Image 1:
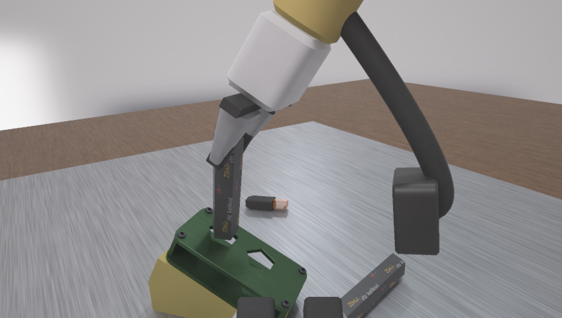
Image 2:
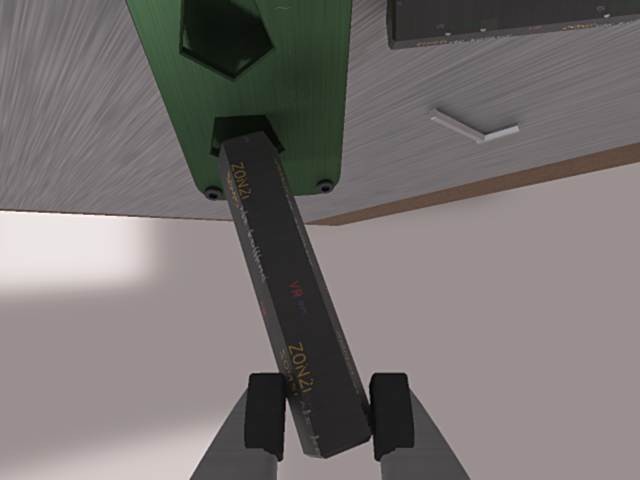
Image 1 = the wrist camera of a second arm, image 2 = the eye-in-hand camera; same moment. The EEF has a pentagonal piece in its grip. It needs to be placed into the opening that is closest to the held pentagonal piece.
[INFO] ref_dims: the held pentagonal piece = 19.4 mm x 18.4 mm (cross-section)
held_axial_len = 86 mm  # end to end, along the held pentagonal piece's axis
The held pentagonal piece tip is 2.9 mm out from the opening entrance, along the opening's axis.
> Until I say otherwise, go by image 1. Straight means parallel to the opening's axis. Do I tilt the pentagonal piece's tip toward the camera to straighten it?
Yes.

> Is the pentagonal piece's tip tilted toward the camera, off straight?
No.

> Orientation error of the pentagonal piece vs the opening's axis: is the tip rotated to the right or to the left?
right

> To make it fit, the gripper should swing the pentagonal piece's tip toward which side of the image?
Left

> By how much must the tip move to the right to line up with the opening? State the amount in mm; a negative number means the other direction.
0

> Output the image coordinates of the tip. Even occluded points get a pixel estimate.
(224, 232)

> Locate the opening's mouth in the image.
(223, 235)

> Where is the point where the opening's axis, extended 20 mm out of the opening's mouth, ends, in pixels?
(232, 215)

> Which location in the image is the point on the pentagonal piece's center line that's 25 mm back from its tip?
(225, 208)

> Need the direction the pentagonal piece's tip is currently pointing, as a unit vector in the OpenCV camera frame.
[-0.10, 0.79, 0.61]

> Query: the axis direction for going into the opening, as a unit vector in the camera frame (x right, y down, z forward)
[-0.42, 0.80, 0.44]

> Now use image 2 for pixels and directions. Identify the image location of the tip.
(245, 149)

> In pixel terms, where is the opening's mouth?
(245, 142)

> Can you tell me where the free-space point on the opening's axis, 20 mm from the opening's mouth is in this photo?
(244, 191)

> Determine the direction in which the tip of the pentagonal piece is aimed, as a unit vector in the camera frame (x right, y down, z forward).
[-0.33, -0.89, 0.31]

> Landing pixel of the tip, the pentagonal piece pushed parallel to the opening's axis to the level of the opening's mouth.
(245, 142)

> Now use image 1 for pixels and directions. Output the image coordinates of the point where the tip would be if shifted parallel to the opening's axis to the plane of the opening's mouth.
(223, 234)
